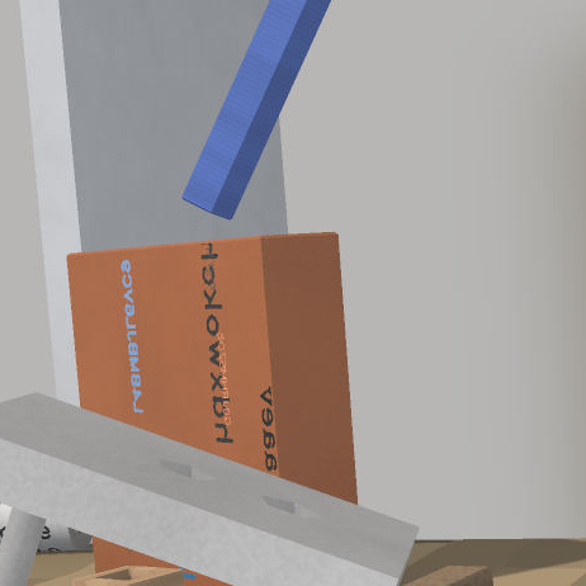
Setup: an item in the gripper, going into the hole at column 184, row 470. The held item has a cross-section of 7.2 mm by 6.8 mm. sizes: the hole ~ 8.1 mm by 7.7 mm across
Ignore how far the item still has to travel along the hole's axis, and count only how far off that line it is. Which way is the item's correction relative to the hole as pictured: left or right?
Right
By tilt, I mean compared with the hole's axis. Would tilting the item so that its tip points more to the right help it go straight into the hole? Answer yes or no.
yes
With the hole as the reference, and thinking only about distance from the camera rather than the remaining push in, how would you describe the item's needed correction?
Closer to the camera
